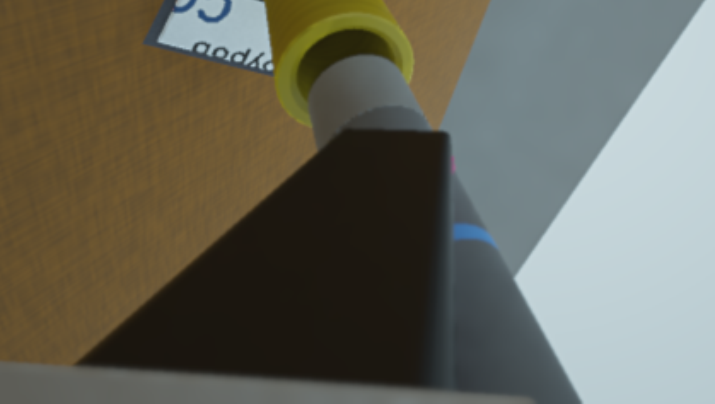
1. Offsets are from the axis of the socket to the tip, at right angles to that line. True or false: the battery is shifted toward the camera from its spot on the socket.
False
